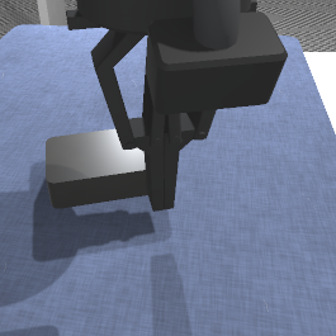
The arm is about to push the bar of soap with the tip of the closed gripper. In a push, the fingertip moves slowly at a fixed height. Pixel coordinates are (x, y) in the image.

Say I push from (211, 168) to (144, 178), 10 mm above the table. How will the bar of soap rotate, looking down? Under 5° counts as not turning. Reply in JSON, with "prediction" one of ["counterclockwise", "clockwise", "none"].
{"prediction": "clockwise"}
